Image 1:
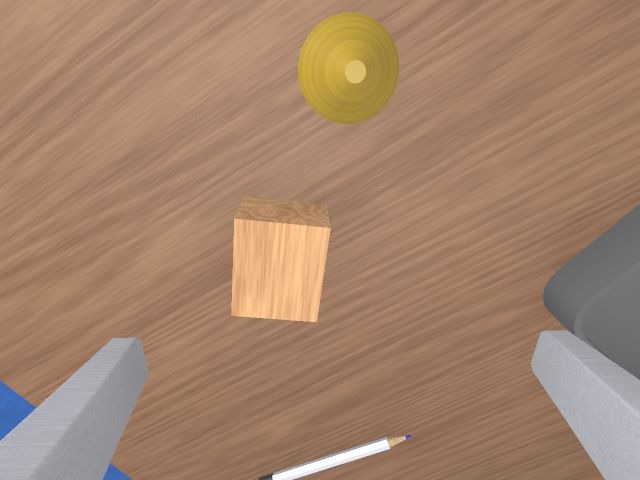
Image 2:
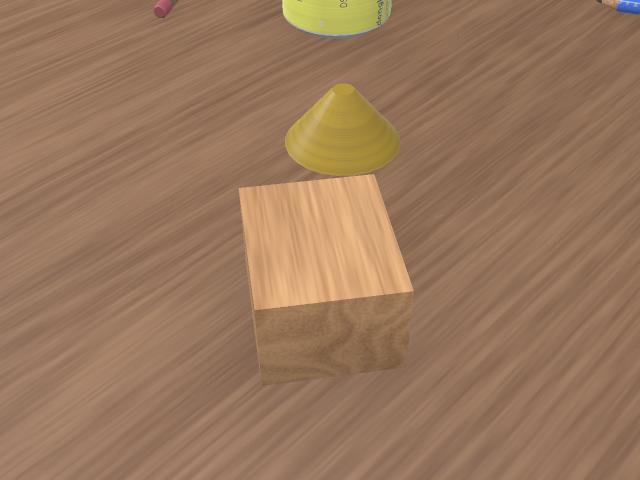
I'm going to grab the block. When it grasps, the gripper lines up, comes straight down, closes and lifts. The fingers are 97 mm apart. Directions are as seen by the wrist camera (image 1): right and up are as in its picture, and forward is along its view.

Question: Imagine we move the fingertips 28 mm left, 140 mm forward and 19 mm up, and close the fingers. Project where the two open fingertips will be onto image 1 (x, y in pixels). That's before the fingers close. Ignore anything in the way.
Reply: [205, 254] and [361, 253]

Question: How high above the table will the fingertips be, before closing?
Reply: 20 mm

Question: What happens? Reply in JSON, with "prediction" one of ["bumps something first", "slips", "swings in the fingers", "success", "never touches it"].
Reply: {"prediction": "success"}

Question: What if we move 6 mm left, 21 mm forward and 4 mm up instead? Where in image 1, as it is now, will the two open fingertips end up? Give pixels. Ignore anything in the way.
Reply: [158, 320] and [477, 315]

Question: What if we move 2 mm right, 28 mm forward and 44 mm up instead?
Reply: [190, 187] and [491, 187]
